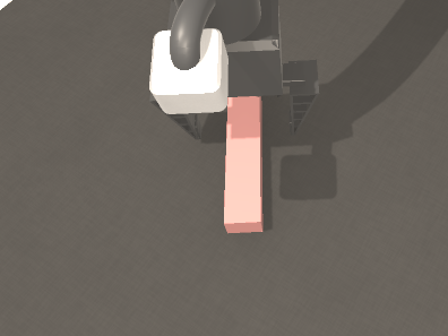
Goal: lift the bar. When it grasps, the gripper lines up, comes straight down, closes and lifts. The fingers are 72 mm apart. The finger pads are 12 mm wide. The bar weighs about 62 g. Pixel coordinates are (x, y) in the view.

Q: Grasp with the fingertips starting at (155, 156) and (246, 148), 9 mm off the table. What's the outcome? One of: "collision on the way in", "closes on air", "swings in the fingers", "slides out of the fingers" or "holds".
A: collision on the way in
